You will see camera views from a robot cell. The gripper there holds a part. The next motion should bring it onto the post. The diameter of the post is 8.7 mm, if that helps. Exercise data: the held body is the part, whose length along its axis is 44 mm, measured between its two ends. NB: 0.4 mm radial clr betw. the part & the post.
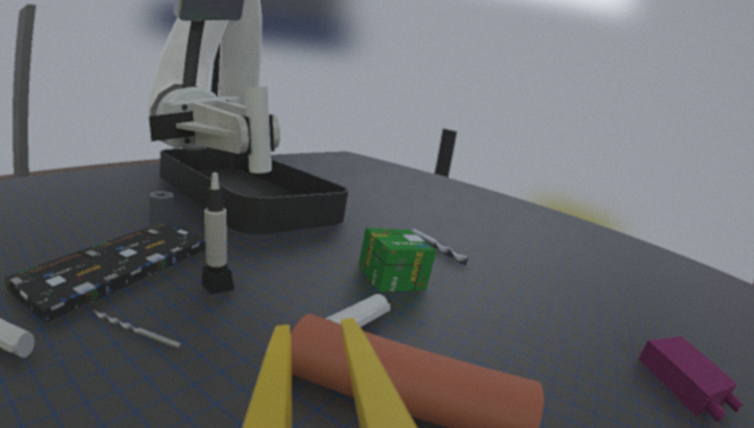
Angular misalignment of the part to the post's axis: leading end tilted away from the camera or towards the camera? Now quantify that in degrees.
2° towards
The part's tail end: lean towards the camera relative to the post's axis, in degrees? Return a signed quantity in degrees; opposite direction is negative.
-2
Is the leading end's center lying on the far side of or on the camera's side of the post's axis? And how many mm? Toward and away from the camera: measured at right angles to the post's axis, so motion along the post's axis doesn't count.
Unclear from this view: somewhere between 0.0 mm and 10.0 mm to the far side. I'd look again from closer, or from another side.
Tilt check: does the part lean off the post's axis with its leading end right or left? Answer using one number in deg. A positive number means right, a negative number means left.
5
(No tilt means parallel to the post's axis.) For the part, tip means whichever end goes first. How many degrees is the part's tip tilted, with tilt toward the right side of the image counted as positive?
5°
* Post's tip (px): [215, 173]
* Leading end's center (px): [260, 170]
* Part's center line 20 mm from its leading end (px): [258, 133]
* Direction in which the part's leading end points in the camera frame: [0.04, 0.94, 0.33]
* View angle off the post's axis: 75°
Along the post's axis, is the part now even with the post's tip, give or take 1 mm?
Yes
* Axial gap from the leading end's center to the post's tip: 0.7 mm
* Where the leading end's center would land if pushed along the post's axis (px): [260, 171]
